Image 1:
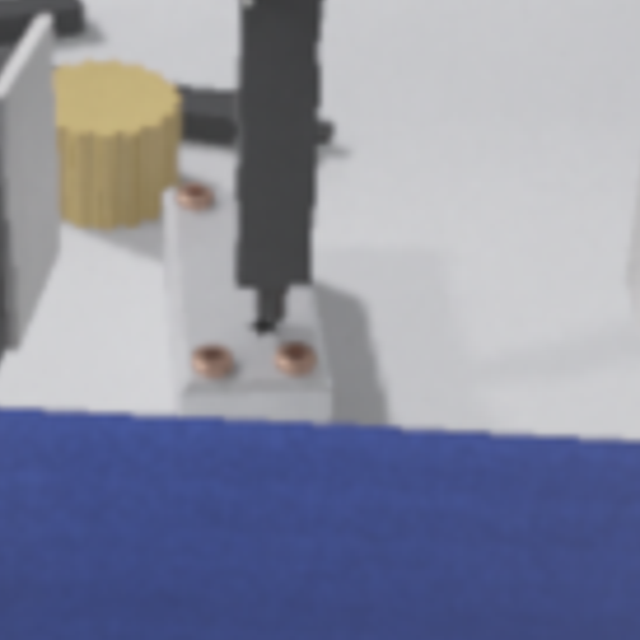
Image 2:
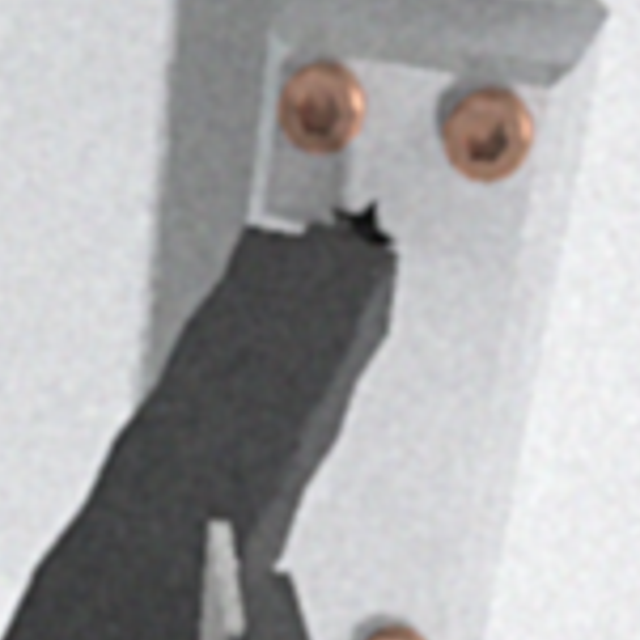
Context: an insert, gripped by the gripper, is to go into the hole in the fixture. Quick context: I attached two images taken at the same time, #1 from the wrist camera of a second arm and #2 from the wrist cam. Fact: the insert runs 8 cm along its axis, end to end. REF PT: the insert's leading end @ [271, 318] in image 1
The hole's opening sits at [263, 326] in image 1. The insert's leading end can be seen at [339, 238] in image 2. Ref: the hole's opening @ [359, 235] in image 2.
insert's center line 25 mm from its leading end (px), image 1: [275, 180]
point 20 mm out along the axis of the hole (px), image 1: [269, 226]
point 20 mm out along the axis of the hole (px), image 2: [297, 317]
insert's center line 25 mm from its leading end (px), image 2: [256, 390]
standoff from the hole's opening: 2 mm
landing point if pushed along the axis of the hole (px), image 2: [344, 232]
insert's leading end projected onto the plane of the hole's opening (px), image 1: [271, 326]

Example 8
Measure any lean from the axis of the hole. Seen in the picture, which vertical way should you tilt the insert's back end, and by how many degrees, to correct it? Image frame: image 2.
Up, 8°

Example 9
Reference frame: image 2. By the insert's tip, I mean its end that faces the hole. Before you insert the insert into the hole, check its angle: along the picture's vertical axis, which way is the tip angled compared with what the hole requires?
Up

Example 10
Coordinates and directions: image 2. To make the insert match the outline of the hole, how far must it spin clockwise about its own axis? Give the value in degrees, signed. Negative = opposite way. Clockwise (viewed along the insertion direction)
0

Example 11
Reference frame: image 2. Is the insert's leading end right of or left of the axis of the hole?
left

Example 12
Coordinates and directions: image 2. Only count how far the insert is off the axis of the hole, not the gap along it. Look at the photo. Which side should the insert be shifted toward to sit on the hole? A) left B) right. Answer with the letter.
B
